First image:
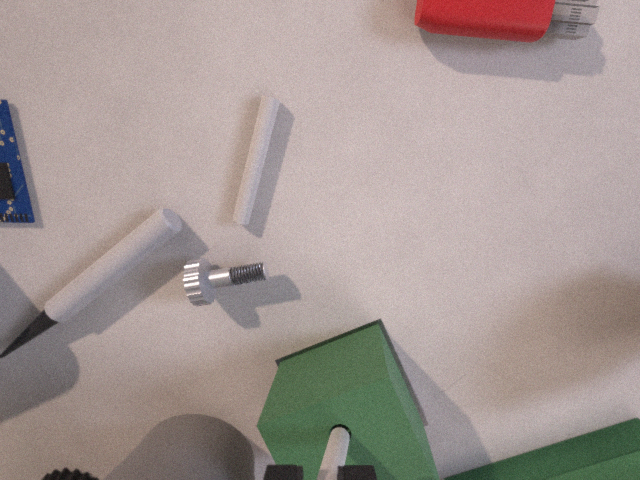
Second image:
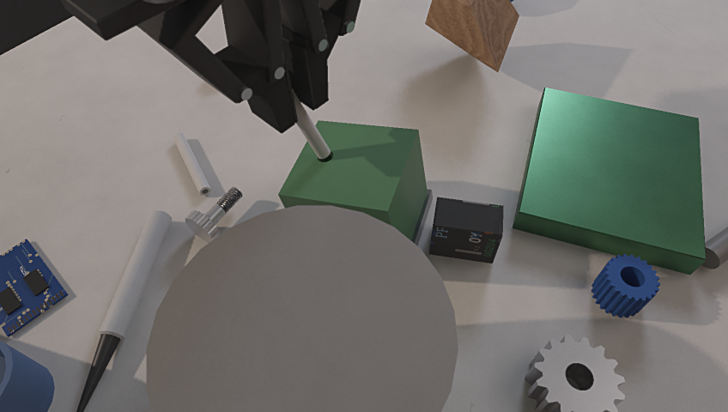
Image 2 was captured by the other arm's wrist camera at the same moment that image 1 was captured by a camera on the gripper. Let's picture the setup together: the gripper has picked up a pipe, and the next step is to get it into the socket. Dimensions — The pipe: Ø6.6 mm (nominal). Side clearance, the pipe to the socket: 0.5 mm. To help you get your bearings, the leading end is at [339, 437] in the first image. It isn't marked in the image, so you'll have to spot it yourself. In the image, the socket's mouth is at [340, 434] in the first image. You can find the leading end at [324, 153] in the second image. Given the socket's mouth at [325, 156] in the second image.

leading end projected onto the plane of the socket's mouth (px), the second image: [325, 156]
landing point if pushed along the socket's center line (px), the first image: [340, 433]

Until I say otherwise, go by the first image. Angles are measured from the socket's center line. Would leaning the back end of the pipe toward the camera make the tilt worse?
Yes

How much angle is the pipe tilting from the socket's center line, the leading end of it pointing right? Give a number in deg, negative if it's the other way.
6

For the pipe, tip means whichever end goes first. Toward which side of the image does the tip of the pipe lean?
Right

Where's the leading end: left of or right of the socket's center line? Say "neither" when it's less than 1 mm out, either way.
neither
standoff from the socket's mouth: 1.8 mm
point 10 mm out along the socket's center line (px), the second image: [320, 141]
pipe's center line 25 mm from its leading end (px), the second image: [299, 114]

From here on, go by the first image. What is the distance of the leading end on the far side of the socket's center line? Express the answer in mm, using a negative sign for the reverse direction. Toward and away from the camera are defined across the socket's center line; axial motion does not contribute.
-0.2
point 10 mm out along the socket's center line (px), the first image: [339, 455]
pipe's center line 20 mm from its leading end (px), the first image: [331, 470]
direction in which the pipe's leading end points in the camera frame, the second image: [0.39, 0.63, 0.68]

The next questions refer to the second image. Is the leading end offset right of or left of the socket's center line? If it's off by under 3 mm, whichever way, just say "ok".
ok
